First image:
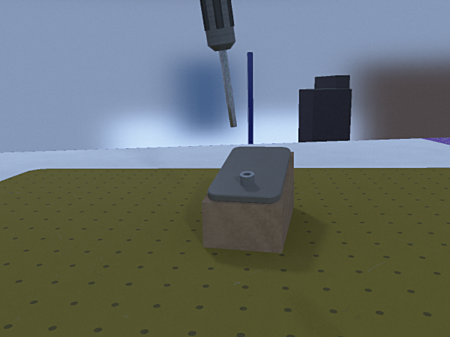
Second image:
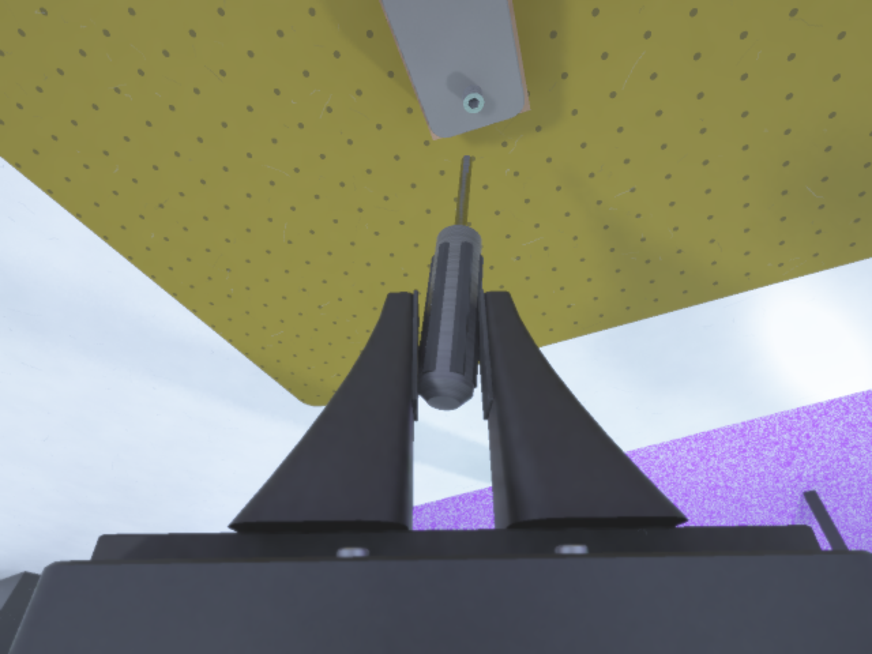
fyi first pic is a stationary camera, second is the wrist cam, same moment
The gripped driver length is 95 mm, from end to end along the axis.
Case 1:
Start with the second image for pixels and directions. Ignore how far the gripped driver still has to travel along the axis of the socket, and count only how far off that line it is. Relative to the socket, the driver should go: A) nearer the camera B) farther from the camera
A

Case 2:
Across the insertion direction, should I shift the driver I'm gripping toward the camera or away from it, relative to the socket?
I should shift it toward the camera.

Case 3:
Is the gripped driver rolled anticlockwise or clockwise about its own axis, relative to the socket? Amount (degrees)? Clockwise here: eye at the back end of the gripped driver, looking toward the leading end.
Hard to tell from this view: probably between 35° clockwise and 3° clockwise. A closer look or another angle would help.

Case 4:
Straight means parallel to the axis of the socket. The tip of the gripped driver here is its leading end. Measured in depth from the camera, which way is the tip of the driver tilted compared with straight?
Away from the camera

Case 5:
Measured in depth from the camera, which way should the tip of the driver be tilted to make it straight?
Toward the camera

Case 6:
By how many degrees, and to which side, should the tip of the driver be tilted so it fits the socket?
6° to the left
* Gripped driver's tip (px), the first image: (233, 126)
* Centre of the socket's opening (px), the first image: (247, 174)
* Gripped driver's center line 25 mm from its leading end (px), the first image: (226, 77)
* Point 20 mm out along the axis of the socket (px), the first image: (245, 139)
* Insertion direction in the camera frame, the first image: [0.07, 0.92, 0.39]
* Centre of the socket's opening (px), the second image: (473, 103)
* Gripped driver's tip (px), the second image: (466, 159)
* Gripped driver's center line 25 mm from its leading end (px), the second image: (462, 206)
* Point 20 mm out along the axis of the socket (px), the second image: (477, 134)
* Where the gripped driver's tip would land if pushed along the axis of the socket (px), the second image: (463, 114)
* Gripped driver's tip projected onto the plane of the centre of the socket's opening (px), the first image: (236, 176)

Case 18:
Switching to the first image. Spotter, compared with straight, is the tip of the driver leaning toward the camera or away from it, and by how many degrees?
Toward the camera, 4°

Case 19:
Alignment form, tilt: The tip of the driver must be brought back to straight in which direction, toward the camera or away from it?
The tip must be brought back 4° away from the camera.

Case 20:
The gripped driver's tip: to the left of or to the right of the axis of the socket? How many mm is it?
5.5 mm left

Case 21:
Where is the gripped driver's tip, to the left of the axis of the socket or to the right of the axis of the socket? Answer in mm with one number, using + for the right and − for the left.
-5.5
